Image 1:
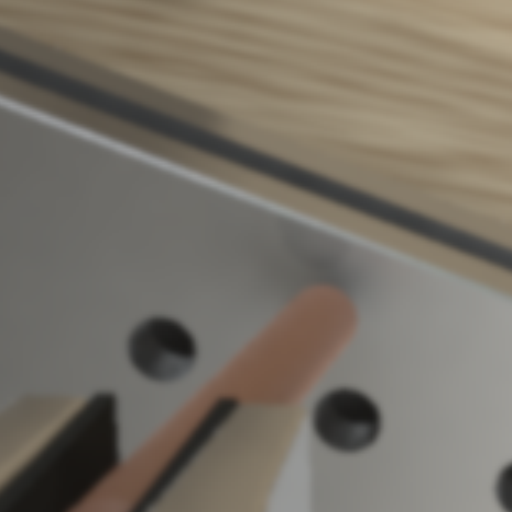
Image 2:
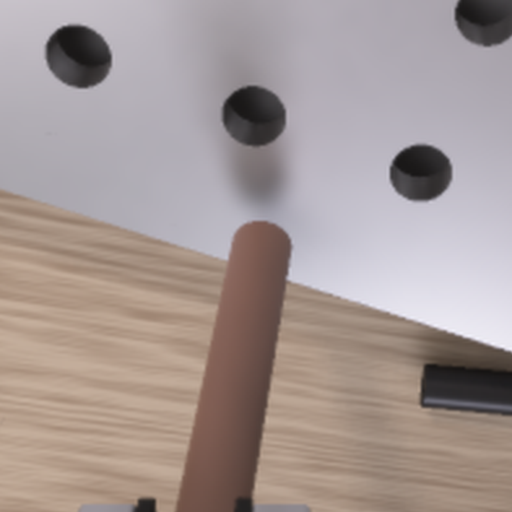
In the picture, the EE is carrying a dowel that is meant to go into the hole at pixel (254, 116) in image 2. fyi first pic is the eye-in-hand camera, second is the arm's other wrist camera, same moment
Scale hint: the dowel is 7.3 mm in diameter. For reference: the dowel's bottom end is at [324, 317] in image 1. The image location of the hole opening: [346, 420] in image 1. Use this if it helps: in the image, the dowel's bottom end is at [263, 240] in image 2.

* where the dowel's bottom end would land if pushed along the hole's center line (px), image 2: [265, 221]
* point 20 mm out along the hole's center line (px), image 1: [294, 509]
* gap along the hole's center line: 4.9 mm
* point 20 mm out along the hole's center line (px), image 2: [239, 192]
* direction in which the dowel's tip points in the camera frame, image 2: [0.05, -0.67, 0.74]
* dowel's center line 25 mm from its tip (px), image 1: [261, 385]
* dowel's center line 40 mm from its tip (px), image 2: [219, 476]

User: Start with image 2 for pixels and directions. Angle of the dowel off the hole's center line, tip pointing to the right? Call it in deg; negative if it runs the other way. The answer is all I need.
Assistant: 0.9

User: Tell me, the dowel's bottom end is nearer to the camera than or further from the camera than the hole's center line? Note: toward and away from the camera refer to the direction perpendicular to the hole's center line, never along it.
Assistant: further
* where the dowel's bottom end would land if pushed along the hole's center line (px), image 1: [337, 300]

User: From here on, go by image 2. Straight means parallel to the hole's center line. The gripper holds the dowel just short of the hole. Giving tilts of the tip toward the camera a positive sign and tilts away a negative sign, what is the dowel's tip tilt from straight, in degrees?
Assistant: +8.3°

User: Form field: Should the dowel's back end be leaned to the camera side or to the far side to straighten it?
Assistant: The back end should be leaned 8.3° to the camera side.

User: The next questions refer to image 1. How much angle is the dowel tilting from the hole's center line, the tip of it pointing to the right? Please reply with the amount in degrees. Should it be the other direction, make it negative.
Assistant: -2.8

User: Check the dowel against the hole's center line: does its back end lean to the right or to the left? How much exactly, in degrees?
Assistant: right, 2.8°
